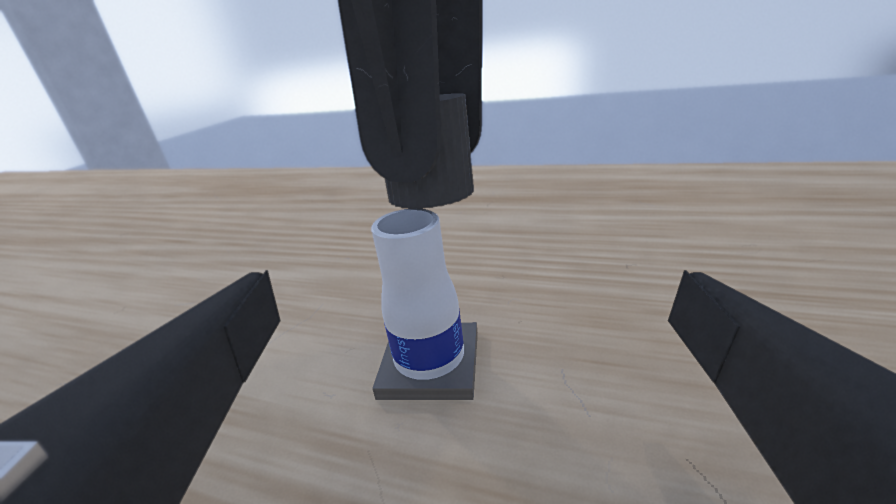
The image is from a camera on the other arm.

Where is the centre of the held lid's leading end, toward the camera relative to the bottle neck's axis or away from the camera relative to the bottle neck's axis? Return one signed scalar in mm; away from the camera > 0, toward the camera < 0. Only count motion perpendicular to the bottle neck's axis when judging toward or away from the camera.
8.8
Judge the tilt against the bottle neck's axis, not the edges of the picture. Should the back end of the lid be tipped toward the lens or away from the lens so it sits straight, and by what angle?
Toward the lens, 4°
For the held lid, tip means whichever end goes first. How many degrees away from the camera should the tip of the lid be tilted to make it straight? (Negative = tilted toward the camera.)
4°
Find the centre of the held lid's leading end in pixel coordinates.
(431,194)
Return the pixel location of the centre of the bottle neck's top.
(405,221)
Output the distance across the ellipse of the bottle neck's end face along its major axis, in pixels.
66 px
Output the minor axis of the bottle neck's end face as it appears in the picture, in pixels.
26 px
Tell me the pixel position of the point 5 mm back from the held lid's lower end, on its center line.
(429,178)
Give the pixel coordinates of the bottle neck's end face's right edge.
(437,216)
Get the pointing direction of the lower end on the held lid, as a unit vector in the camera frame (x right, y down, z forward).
[0.12, 0.90, 0.42]
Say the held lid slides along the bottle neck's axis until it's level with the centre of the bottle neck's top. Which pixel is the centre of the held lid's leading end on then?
(433,205)
